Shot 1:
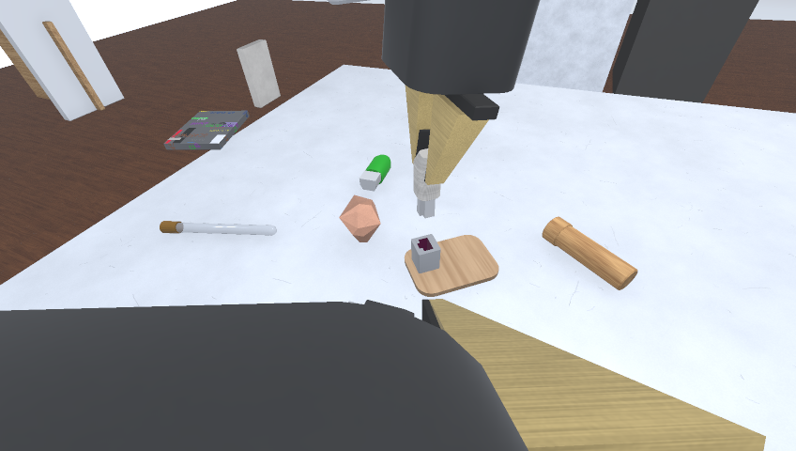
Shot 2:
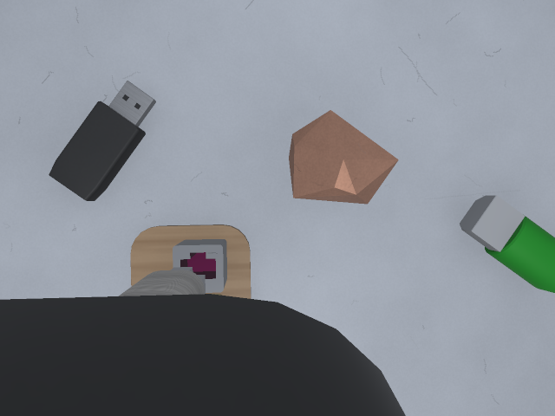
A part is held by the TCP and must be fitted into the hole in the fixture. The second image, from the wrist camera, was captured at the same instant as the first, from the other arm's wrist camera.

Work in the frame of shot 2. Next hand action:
It's lined up and straight, so guide it straight in.
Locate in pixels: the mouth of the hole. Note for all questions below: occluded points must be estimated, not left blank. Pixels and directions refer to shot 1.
(425, 244)
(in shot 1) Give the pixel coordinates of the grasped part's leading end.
(426, 212)
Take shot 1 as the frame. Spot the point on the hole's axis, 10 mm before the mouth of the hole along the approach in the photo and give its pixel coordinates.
(425, 233)
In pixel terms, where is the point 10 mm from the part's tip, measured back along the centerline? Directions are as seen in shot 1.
(426, 199)
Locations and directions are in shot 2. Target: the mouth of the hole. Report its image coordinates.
(198, 269)
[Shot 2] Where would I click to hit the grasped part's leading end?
(183, 287)
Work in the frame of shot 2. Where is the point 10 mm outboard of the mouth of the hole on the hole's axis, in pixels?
(194, 274)
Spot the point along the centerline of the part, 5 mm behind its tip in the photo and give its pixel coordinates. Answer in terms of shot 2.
(180, 291)
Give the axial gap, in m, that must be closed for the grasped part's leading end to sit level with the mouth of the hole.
0.029 m
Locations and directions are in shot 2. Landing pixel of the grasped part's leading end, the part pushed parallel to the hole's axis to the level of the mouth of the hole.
(198, 268)
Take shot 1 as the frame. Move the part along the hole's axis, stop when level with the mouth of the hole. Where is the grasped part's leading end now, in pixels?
(425, 244)
